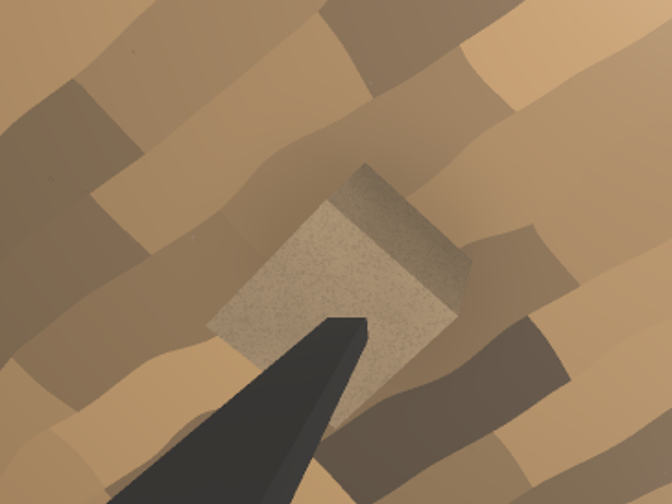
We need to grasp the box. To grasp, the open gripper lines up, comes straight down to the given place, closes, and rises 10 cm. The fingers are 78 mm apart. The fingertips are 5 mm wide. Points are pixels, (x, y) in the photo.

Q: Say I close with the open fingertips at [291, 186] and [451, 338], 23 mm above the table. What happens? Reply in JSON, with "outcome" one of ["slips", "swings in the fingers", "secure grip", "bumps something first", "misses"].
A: {"outcome": "secure grip"}
